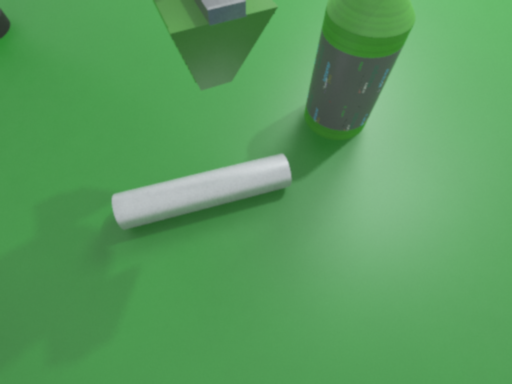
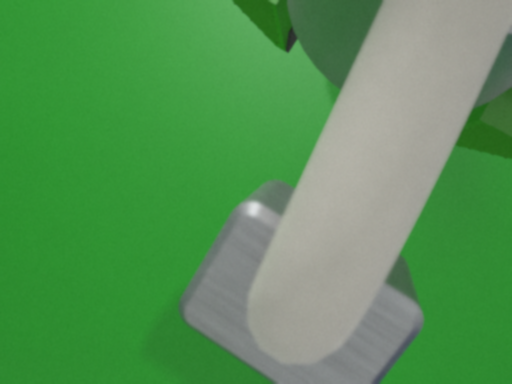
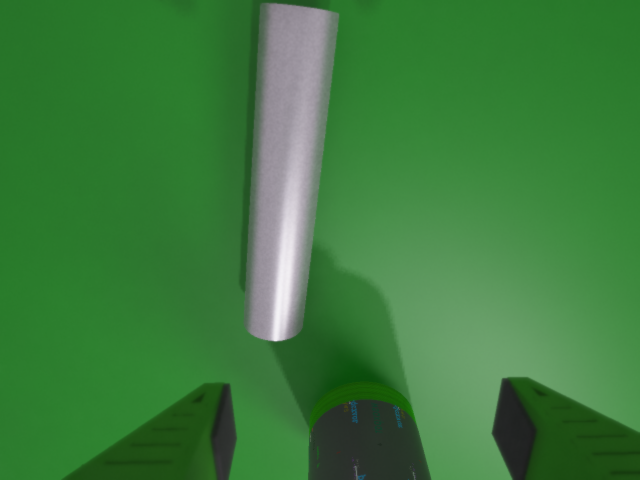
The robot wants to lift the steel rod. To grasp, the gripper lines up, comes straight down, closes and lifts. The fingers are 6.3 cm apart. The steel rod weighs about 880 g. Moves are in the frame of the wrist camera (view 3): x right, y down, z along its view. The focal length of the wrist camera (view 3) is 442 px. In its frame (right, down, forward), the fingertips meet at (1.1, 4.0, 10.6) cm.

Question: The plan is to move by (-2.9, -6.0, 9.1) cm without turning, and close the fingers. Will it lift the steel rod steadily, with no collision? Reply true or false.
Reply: false

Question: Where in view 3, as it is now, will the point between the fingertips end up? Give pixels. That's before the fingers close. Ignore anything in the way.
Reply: (280, 195)

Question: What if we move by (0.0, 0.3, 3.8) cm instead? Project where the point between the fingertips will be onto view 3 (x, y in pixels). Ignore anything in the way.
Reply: (353, 372)

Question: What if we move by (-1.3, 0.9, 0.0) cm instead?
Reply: (309, 446)
